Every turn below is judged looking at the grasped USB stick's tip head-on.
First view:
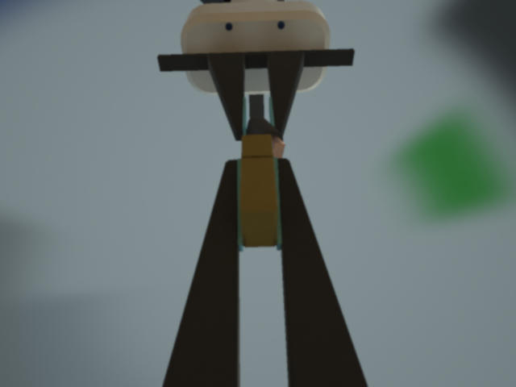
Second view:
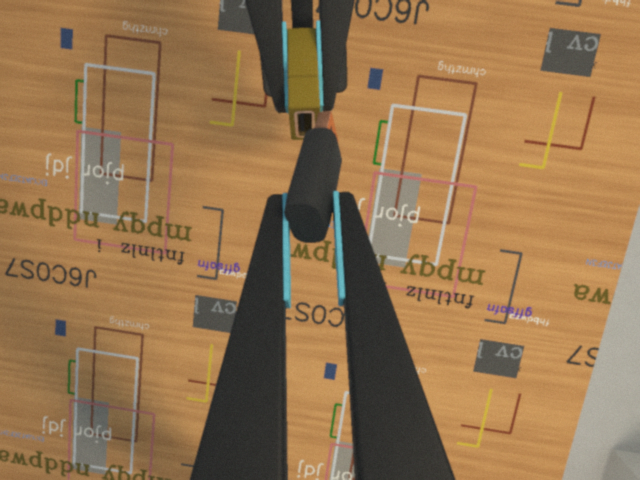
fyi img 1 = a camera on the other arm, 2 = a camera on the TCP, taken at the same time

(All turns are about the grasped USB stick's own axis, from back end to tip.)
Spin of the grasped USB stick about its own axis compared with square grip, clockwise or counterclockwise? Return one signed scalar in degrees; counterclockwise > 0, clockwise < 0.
-12.9
